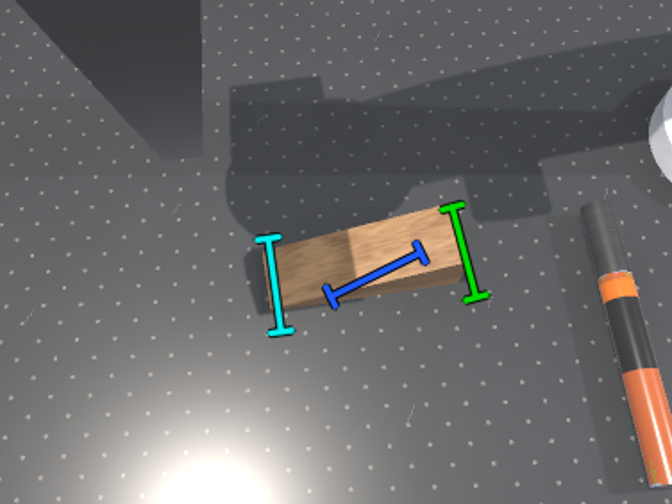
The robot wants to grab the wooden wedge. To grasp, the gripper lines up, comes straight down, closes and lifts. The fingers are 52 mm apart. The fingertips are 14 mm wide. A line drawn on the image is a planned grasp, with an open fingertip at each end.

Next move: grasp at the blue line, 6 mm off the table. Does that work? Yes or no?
No
